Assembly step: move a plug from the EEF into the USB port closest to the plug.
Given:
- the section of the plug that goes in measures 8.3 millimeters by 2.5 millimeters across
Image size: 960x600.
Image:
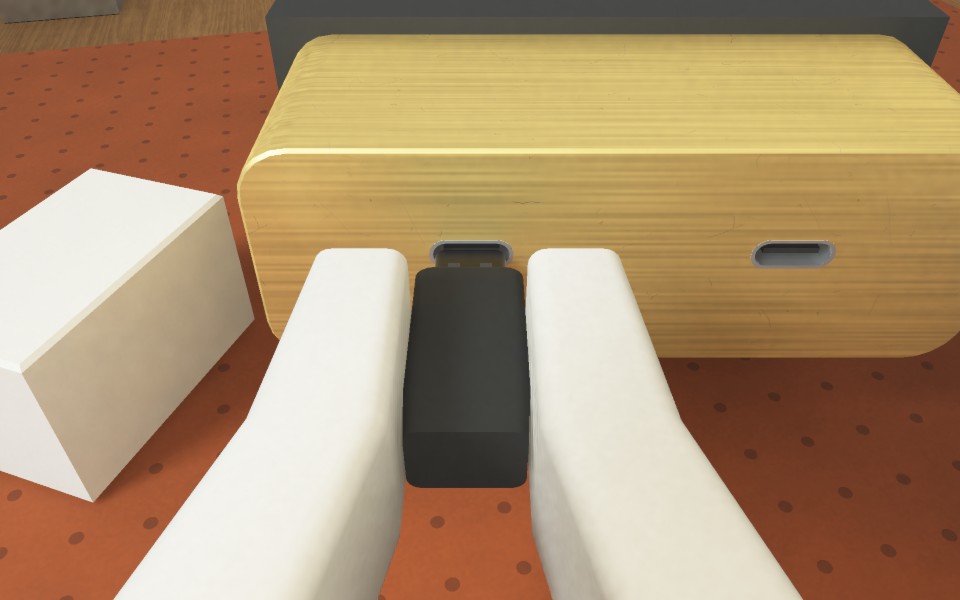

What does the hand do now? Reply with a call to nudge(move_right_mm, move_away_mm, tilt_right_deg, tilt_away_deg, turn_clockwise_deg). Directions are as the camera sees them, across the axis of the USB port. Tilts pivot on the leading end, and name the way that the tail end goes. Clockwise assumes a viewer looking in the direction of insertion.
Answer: nudge(0.1, -0.3, 0, 0, 0)

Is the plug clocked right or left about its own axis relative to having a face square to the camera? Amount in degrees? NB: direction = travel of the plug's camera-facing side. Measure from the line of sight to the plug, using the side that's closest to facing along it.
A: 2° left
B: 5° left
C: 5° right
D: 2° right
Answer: A
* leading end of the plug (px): (470, 257)
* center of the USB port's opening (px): (471, 254)
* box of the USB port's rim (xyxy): [433, 243, 509, 265]
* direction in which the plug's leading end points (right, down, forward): [0.00, -0.65, 0.76]
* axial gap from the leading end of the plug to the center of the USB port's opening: 0.2 mm
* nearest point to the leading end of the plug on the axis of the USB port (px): (471, 255)
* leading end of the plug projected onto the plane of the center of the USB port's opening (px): (470, 256)
